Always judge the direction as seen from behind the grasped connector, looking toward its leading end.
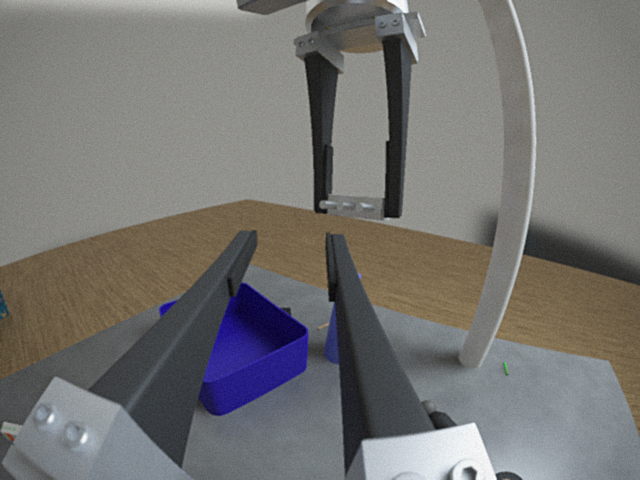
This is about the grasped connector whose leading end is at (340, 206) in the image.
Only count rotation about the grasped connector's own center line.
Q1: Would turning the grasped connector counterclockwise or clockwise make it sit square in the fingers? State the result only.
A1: Clockwise
